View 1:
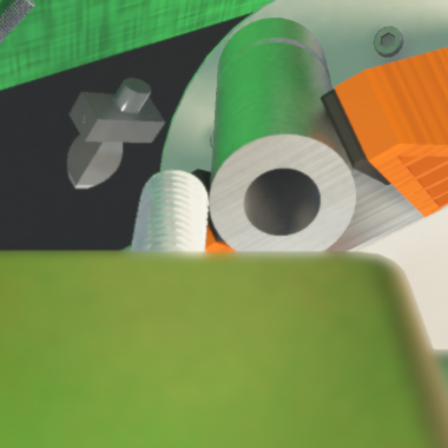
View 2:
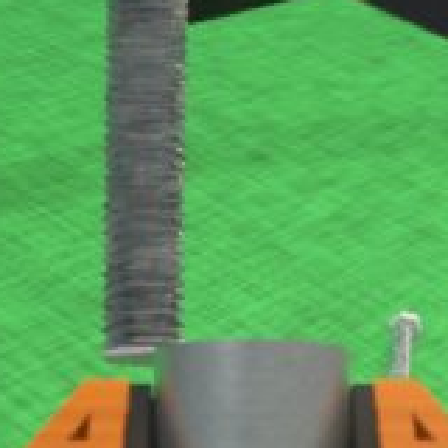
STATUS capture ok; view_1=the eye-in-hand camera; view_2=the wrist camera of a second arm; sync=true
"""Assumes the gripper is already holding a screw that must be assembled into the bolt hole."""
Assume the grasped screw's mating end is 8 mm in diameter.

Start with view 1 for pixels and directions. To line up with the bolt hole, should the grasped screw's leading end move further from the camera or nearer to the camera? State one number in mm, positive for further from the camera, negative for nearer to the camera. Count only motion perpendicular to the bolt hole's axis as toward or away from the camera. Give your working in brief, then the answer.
View 1: tip at (175, 198), bolt hole at (282, 203)
View 2: tip at (142, 361), bolt hole at (251, 353)
Let g be the gap along the axis, d the offset away from view 1's camera, and s the offset to the right in view 1
s ≈ -12.6 mm
In view 1 it looks -1.8 mm out along the axis: 0.5 g + 0.86 d + 0.12 s = -1.8
In view 2 it looks -0.7 mm out along the axis: 0.99 g + 0.12 d + 0.08 s = -0.7
Solving: g = 0.4 mm, d = -0.6 mm
=> 0.6
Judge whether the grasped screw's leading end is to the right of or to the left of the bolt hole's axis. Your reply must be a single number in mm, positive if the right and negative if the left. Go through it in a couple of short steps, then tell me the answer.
Tip at (175, 198), bolt hole at (282, 203)
Gap along the axis ≈ 0.3 mm
Pushed straight in, it lands at (175, 196)
Its miss has a component of 107.0 px to the left
Scale that way ≈ 8.49 px/mm
Offset = 107.0 / 8.49 = 12.6 mm
=> -12.6
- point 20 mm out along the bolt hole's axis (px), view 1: (290, 306)
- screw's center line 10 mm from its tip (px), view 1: (168, 244)
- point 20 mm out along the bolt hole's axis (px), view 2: (251, 132)
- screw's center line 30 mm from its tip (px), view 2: (146, 52)
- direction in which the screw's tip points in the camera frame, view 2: [0.00, 0.99, -0.12]
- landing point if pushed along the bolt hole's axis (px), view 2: (142, 364)
